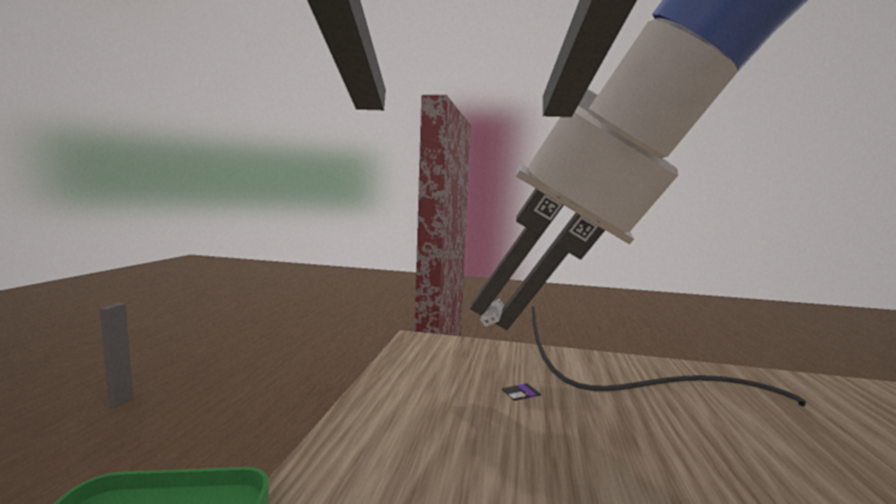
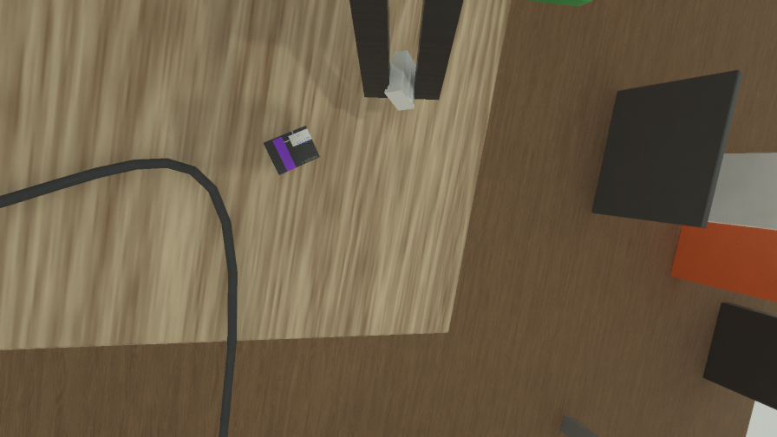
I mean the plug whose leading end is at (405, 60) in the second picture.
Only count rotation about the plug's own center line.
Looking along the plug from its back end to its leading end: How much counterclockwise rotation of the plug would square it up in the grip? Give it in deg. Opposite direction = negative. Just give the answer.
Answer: -25
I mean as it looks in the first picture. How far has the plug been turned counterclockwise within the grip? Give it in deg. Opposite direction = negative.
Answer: -25
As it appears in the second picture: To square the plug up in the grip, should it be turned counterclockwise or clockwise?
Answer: clockwise
